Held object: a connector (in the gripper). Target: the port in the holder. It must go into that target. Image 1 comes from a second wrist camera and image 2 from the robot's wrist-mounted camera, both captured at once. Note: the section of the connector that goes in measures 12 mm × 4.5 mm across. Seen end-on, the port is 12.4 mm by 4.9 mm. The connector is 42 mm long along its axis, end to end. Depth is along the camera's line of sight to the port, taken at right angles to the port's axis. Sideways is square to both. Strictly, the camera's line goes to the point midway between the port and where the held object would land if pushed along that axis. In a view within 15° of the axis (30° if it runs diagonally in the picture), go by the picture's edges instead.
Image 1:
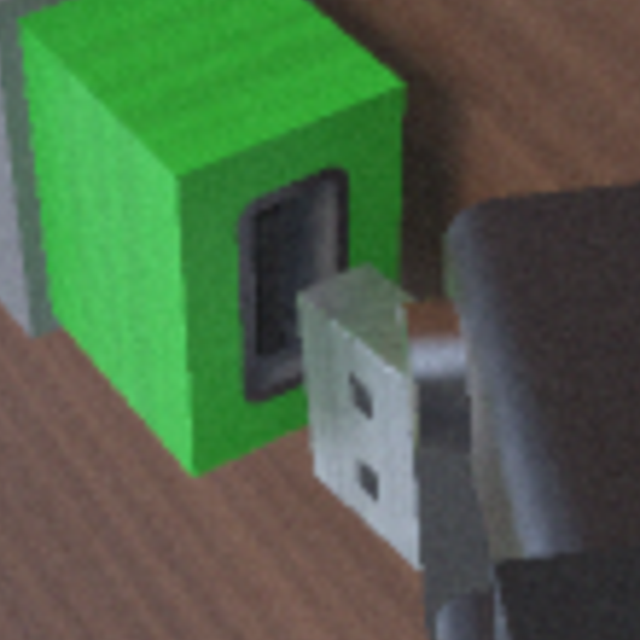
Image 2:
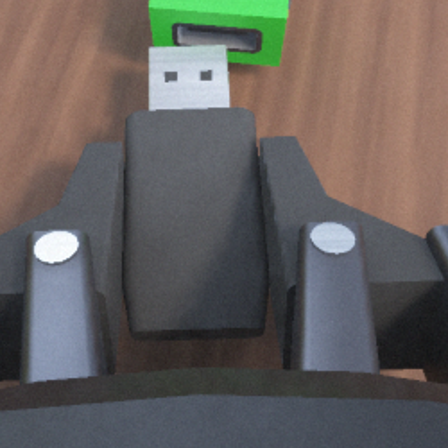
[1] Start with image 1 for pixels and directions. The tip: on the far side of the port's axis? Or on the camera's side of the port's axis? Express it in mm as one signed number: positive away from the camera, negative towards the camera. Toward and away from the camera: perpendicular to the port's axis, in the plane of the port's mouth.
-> 4
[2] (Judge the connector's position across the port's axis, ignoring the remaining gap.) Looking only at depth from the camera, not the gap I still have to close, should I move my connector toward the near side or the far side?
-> Toward the near side.
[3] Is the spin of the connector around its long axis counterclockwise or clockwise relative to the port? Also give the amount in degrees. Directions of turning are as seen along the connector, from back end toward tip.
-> 0.7° clockwise
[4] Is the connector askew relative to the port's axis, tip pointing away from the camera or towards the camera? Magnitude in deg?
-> 8.0° away
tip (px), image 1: (339,370)
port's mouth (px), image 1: (294,288)
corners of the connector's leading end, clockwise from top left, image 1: (293,290), (367,259), (382,444), (313,476)
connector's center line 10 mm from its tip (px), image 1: (452,464)
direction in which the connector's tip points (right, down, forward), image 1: [-0.51, -0.43, 0.74]
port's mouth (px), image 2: (216,38)
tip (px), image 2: (187,53)
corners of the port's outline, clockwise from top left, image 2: (177,25), (257,32), (255,50), (178,43)
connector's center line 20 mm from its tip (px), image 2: (191,169)
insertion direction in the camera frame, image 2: [0.13, -0.86, 0.50]
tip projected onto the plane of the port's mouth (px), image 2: (189,39)
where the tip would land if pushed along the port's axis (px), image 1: (312,342)
